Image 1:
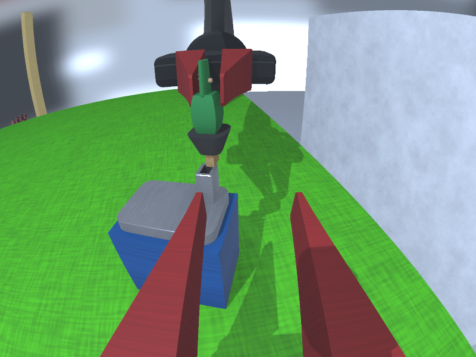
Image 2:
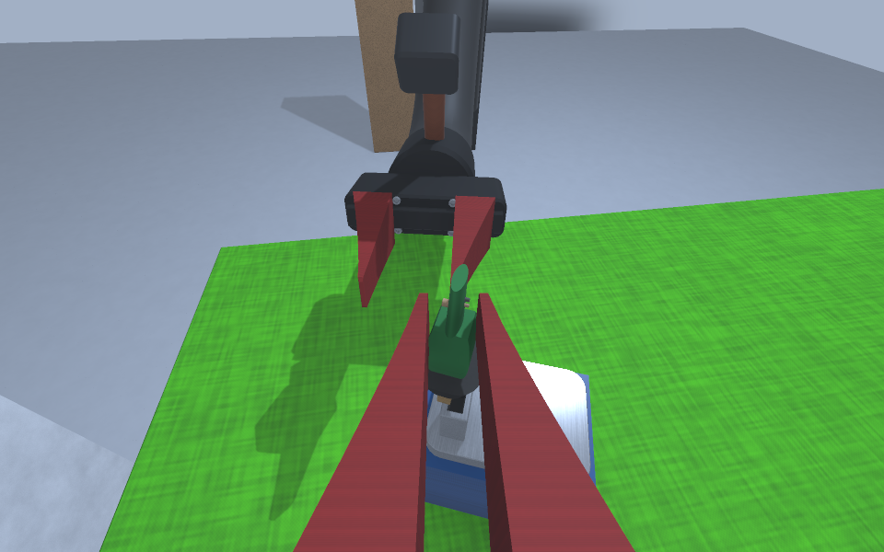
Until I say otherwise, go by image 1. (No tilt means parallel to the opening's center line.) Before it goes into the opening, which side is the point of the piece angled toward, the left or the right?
It's angled toward the right.
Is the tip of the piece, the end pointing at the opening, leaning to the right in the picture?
Yes
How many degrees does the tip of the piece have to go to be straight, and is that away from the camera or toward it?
2°, toward the camera
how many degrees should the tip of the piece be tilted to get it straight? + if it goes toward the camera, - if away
+2°
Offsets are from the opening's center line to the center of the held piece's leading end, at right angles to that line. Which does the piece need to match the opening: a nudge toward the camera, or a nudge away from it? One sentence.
It needs a nudge away from the camera.
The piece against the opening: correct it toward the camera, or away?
away
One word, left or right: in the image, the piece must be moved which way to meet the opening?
left
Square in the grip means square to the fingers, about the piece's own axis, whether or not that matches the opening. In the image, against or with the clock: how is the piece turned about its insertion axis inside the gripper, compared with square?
with the clock
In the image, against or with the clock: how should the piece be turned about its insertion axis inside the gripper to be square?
against the clock
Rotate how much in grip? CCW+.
+16°
